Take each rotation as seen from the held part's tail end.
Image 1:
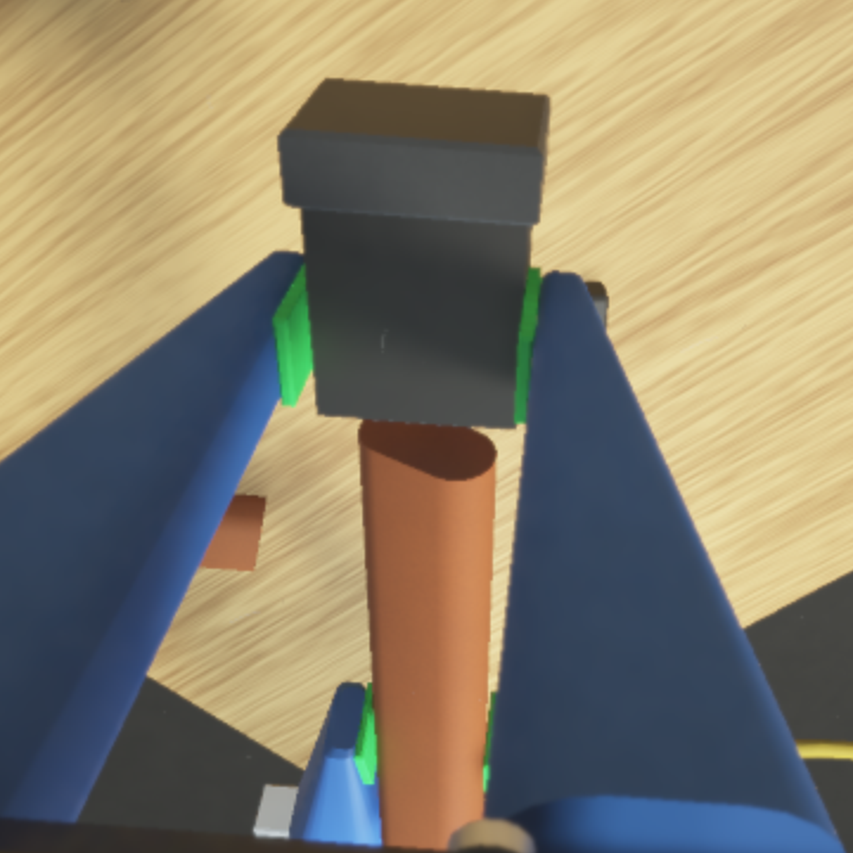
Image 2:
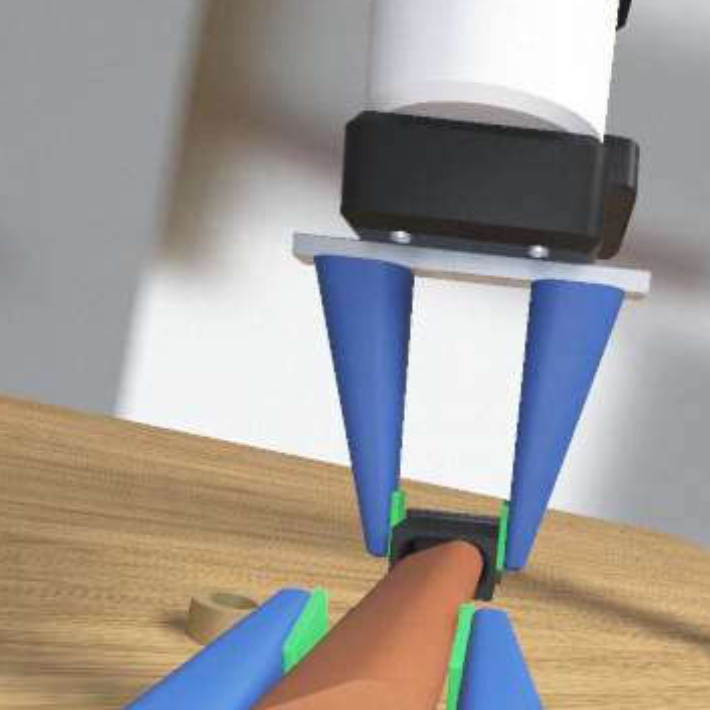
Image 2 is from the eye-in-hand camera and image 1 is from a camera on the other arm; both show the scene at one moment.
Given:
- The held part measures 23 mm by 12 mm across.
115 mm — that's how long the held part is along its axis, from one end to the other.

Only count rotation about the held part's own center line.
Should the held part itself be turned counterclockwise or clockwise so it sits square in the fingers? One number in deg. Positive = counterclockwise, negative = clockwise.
-25
